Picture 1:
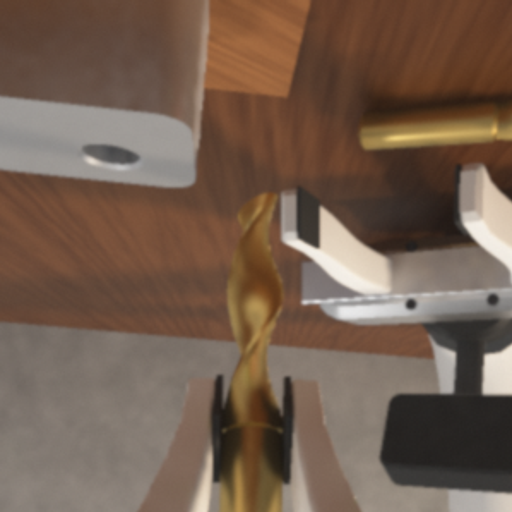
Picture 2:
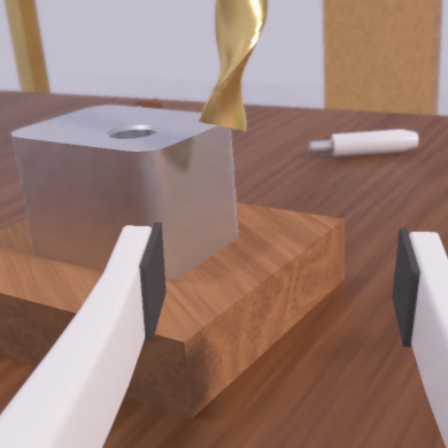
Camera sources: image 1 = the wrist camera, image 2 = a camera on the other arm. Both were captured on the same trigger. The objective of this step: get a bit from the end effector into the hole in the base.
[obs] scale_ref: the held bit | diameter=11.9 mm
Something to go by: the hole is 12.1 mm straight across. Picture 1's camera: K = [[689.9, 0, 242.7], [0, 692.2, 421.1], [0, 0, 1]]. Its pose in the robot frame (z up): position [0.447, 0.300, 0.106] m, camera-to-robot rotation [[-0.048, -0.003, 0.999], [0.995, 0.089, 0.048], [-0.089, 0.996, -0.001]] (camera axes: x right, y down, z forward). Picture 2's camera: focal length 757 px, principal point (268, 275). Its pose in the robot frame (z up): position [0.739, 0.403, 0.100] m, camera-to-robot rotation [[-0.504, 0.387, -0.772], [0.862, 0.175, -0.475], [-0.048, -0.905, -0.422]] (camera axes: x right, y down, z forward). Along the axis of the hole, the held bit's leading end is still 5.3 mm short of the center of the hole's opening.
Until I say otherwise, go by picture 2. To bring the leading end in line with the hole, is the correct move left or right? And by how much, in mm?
22 mm left
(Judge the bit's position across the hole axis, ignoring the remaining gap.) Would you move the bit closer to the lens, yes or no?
No
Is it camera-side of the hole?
Yes.
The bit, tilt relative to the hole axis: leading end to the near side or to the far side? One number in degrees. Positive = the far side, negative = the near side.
-15
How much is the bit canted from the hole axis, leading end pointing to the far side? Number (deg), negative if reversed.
-15
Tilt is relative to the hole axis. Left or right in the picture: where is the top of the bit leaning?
Right
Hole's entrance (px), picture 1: (110, 157)
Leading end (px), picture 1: (257, 206)
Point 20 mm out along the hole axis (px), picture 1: (102, 252)
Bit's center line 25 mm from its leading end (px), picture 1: (255, 306)
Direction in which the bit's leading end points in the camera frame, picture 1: [0.03, -0.94, 0.35]
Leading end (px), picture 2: (222, 126)
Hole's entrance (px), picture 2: (132, 131)
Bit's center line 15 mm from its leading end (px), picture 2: (233, 59)
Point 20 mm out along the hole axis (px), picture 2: (122, 51)
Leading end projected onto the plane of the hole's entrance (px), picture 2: (224, 149)
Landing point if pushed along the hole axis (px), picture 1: (259, 182)
